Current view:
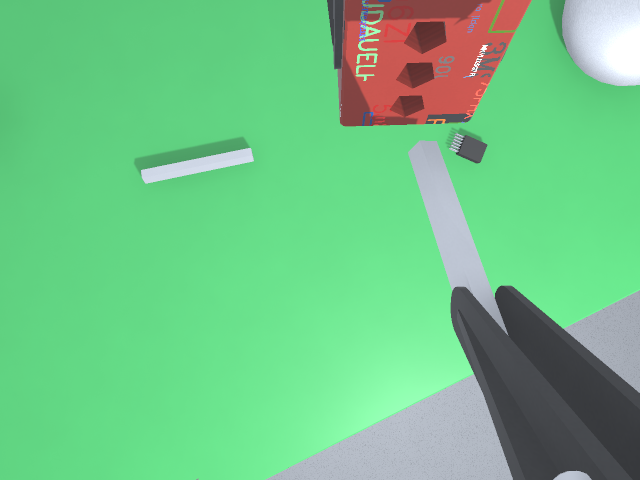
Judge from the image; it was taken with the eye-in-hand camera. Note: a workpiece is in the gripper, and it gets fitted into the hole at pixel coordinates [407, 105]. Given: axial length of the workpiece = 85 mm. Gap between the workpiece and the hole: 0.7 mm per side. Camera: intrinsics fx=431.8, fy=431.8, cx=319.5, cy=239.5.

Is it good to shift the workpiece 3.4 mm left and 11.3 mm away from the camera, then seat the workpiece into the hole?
Not yet. That move goes the wrong way. Tilt the workpiece's back end 9° left and 7° away from the camera, pivoting on its leading end. Roll it 14° counterclockwise, as seen from its back end. Move the workpiece 3.4 mm left and 11.3 mm toward the camera. Then slide it straight in.

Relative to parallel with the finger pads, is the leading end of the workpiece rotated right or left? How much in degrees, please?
Left, 7°

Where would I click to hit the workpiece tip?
(422, 148)

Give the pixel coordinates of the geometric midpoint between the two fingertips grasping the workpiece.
(476, 300)

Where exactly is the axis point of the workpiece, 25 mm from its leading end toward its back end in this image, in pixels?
(442, 205)

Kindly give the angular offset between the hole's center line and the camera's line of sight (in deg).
54°

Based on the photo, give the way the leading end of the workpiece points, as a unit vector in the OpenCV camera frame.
[-0.14, -0.86, 0.49]

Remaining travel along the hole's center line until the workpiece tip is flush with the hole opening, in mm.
11.6 mm

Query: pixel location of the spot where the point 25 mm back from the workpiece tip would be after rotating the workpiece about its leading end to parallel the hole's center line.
(430, 211)

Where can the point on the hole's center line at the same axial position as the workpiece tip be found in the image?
(411, 133)

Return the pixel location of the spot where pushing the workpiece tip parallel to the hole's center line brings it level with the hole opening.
(419, 122)
